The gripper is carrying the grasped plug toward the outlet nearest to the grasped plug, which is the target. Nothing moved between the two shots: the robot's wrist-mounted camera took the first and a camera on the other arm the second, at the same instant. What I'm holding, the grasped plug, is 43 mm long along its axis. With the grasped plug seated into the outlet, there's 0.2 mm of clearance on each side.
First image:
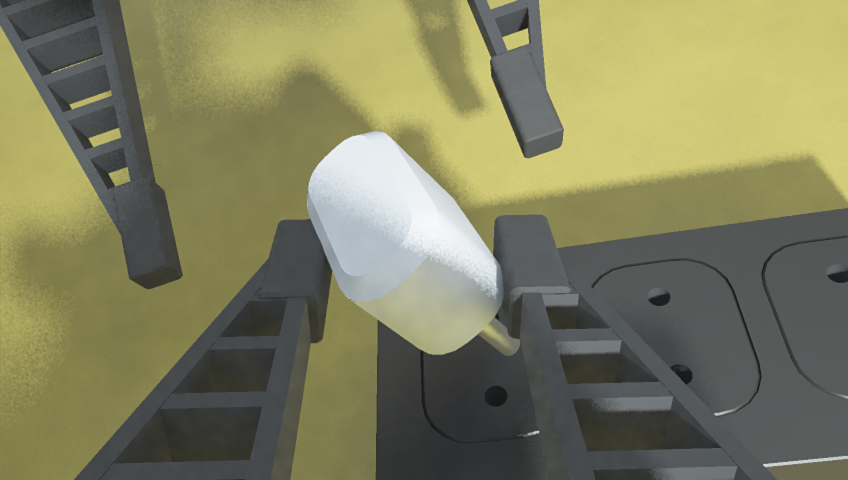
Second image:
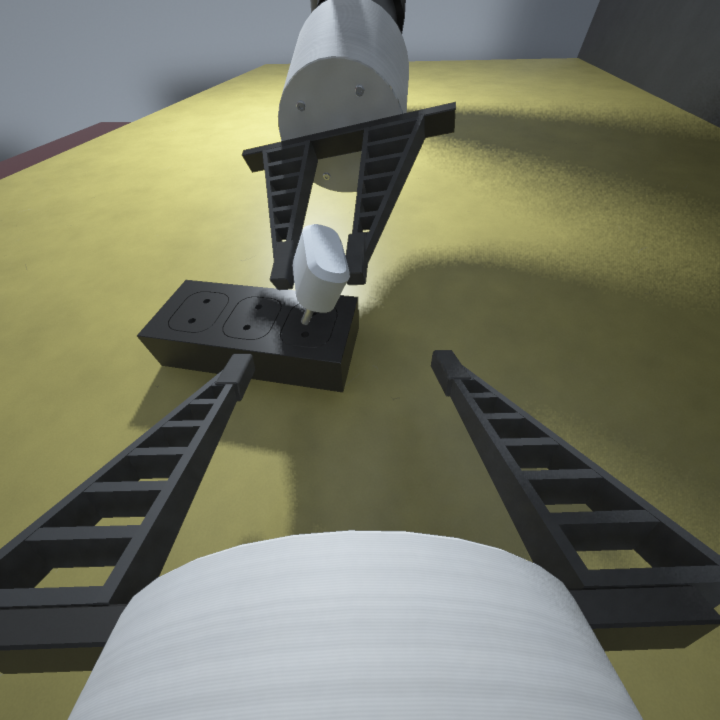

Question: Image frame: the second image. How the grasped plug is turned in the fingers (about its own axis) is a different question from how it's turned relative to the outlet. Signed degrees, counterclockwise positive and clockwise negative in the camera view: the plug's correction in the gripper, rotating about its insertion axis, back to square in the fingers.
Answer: -23°
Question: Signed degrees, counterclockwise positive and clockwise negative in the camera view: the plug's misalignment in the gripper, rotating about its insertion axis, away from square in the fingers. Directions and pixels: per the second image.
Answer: 23°
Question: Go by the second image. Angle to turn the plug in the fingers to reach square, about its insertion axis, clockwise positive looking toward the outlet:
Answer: +23°
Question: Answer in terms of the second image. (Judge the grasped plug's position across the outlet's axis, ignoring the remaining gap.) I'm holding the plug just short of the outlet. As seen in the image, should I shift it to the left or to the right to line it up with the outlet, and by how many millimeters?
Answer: To the right, 2.2 mm
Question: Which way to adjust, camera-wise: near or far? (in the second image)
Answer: Far.
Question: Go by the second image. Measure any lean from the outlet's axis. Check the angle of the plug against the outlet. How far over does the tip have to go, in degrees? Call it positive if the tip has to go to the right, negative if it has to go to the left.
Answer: +23°
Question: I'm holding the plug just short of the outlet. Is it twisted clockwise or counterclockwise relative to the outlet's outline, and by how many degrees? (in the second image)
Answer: Counterclockwise, 22 degrees.
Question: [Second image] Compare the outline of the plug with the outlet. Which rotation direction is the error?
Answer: Counterclockwise
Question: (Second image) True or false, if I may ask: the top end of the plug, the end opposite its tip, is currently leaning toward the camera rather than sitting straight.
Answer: True
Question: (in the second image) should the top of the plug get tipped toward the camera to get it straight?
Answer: no
